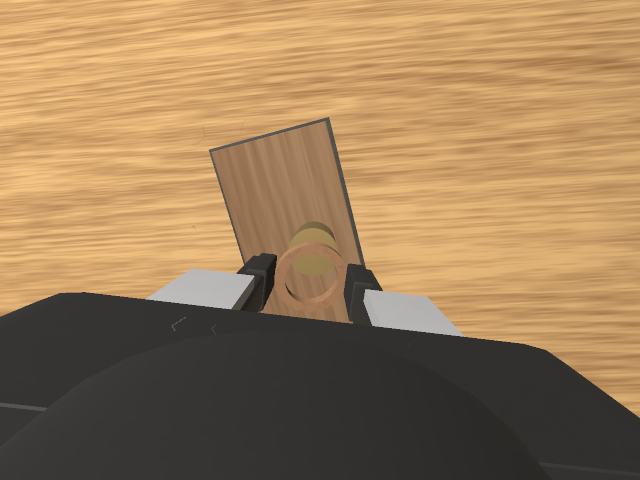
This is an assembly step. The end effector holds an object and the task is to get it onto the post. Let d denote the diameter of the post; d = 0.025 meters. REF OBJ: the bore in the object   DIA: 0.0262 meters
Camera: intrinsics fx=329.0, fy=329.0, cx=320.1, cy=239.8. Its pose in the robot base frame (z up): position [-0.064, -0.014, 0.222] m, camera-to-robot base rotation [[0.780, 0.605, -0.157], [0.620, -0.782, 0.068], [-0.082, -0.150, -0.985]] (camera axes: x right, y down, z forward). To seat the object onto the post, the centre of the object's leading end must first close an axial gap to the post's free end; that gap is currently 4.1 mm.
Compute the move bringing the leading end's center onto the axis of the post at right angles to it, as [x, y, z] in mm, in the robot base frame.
[-5.2, 9.0, 3.3]
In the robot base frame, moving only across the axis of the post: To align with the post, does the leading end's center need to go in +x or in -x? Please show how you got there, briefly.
Move right ≈ 1.3 mm, along [0.78, 0.62, -0.08]
Move down in the image ≈ -10.9 mm, along [0.57, -0.76, -0.31]
x: 1.3 × 0.78 + -10.9 × 0.57 = -5.2 mm
Answer: -x
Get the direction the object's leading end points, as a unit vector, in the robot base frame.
[-0.47, 0.21, -0.86]
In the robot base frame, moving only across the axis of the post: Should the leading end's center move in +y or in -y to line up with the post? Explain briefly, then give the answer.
Move right ≈ 1.3 mm, along [0.78, 0.62, -0.08]
Move down in the image ≈ -10.9 mm, along [0.57, -0.76, -0.31]
y: 1.3 × 0.62 + -10.9 × -0.76 = 9.1 mm
Answer: +y
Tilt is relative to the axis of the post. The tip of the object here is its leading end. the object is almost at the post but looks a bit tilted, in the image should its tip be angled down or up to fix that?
its tip should be angled down.
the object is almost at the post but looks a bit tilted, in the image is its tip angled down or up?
its tip is angled up.
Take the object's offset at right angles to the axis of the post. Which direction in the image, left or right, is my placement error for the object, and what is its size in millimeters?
Left, 1.3 mm
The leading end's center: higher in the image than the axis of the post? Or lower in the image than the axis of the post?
lower
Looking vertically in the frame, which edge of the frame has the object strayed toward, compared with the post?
The bottom edge
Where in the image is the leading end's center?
[310, 275]
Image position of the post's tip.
[312, 252]
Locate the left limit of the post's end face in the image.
[288, 252]
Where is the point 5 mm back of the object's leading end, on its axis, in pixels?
[311, 279]
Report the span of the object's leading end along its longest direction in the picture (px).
71
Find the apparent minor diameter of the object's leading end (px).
64
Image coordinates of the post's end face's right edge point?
[337, 252]
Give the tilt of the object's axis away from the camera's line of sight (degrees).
26
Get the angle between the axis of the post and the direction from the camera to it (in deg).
12
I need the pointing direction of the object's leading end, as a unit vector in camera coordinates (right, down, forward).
[-0.17, -0.31, 0.93]
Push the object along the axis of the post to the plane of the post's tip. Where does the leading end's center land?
[310, 272]
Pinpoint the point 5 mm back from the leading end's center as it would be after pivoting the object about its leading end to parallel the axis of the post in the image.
[310, 277]
